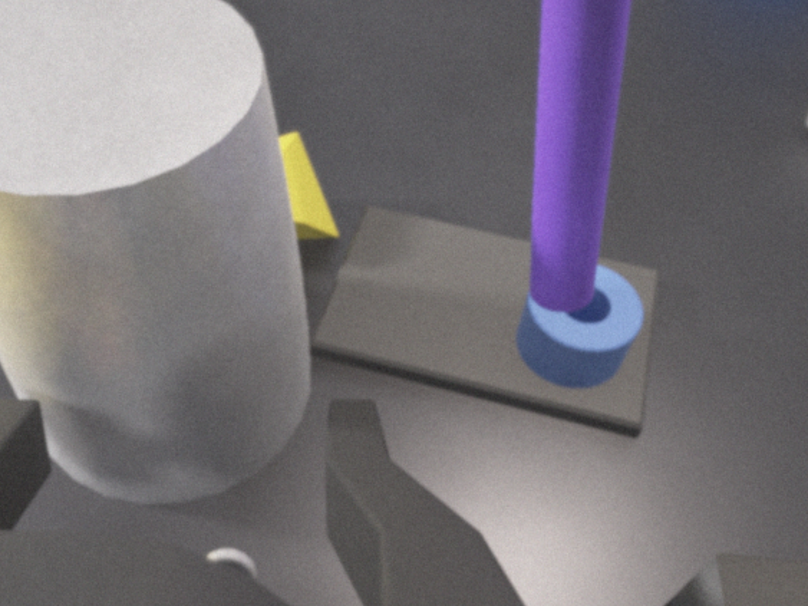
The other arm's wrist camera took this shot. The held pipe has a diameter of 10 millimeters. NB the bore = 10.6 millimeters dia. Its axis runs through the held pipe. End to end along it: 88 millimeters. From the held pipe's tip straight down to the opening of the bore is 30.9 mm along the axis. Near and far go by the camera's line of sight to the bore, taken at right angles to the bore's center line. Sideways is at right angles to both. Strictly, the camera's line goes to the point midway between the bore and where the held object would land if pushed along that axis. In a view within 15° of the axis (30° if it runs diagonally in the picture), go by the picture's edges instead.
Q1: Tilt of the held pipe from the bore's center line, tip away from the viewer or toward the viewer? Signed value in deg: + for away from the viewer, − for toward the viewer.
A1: -4
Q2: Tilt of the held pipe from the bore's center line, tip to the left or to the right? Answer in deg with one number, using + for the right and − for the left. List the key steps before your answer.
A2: Tip at [561, 290]
30 mm back along its center line: [575, 123]
If it were straight, that would be at [614, 140]
The difference has a component of 42.7 px to the left
At about 7.81 px/mm, that's 42.7 / 7.81 = 5.5 mm
Its top leans asin(5.5 / 30) = 11° that way, so its tip points to the right
So: 11
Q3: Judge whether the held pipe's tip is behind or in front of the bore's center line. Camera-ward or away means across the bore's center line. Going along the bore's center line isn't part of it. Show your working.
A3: Tip at [561, 290], bore at [585, 303]
Gap along the axis ≈ 30.9 mm
Pushed straight in, it lands at [524, 394]
Its miss has a component of 106.3 px toward the viewer
Scale that way ≈ 3.97 px/mm
Offset = 106.3 / 3.97 = 26.8 mm
So: in front
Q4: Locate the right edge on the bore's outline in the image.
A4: [610, 312]
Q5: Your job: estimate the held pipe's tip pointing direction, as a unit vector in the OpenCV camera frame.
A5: [0.12, 0.67, 0.73]
